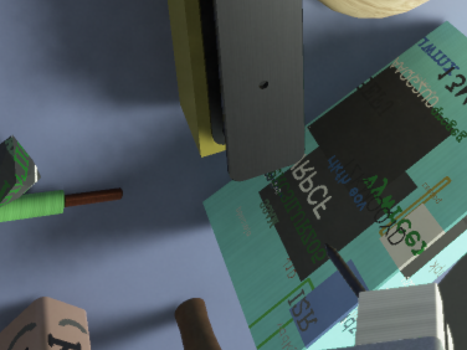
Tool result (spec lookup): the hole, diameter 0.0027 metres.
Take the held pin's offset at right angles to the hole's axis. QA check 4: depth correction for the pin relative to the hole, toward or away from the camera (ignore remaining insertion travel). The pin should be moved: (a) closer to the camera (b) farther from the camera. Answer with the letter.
a
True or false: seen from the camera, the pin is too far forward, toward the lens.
False
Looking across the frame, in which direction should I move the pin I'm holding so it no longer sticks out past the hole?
To the right.
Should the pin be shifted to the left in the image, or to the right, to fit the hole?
It should be shifted to the right.
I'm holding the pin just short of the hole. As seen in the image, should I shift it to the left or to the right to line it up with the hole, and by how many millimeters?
To the right, 5.9 mm
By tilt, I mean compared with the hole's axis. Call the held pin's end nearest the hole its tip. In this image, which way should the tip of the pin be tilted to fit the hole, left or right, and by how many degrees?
Right, 5 degrees
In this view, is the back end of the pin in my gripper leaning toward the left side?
No
